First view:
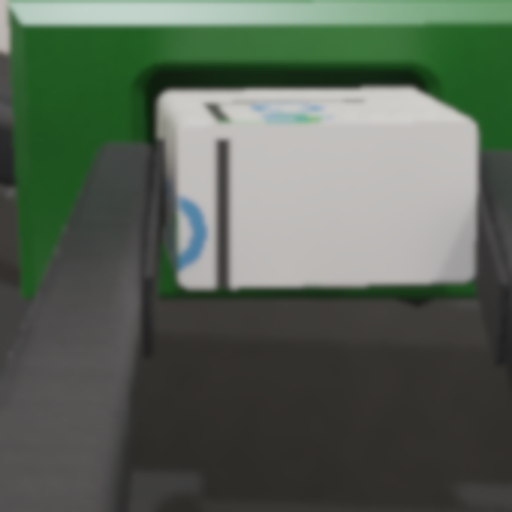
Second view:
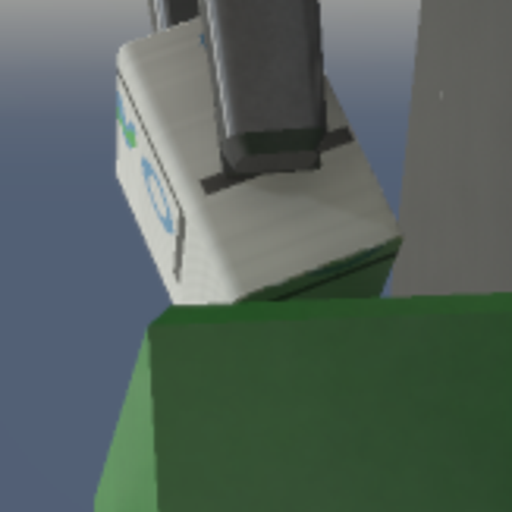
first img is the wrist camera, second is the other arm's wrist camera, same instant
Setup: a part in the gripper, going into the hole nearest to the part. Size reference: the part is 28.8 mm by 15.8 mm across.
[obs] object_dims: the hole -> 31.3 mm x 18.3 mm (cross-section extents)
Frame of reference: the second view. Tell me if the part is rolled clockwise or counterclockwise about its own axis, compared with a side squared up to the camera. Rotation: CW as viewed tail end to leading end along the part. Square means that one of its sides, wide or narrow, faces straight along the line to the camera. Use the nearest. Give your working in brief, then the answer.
Across its leading end, its midline runs from [222, 354] to [383, 292]
Square to the camera, that would run from [223, 360] to [384, 286]
So it's rolled about 13° counterclockwise
=> counterclockwise

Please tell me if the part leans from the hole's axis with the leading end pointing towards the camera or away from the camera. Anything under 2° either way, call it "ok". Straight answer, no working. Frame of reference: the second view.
towards

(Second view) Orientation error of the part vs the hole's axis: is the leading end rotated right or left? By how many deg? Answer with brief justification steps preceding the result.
Leading end at [303, 323]
20 mm back along its center line: [216, 133]
If it were straight, that would be at [287, 110]
The difference has a component of 73.4 px left
At about 10.86 px/mm, that's 73.4 / 10.86 = 6.8 mm
Its tail end leans asin(6.8 / 20) = 20° that way, so its leading end points right
=> 20° right

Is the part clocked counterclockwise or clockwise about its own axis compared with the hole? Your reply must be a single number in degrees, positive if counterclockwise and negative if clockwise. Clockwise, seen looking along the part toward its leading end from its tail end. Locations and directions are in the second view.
-1

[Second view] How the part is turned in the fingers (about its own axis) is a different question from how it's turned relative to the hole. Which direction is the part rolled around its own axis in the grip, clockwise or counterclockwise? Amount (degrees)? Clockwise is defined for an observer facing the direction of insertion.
1° counterclockwise
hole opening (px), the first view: [285, 149]
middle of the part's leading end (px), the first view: [290, 162]
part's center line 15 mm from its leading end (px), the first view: [312, 186]
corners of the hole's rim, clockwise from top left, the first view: [143, 75], [429, 74], [424, 221], [146, 221]
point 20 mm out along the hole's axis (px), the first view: [290, 241]
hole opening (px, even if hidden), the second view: [316, 371]
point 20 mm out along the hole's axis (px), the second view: [299, 156]
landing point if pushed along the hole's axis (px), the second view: [307, 372]
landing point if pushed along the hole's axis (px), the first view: [289, 143]
